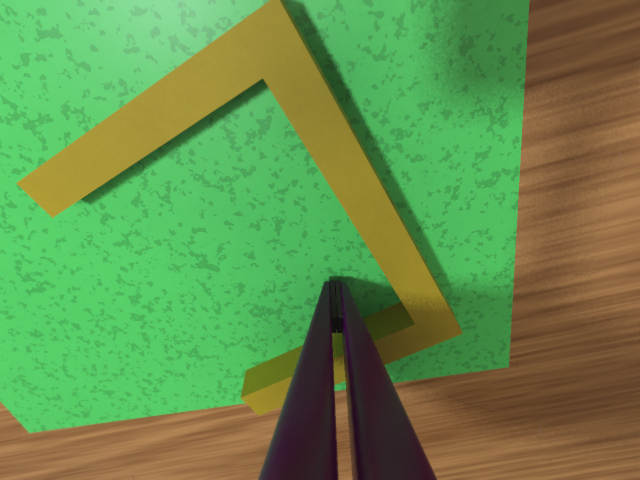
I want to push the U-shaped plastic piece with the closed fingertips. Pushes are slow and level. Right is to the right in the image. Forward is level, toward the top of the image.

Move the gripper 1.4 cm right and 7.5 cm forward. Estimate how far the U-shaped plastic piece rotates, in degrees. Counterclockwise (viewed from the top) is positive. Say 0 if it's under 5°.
21
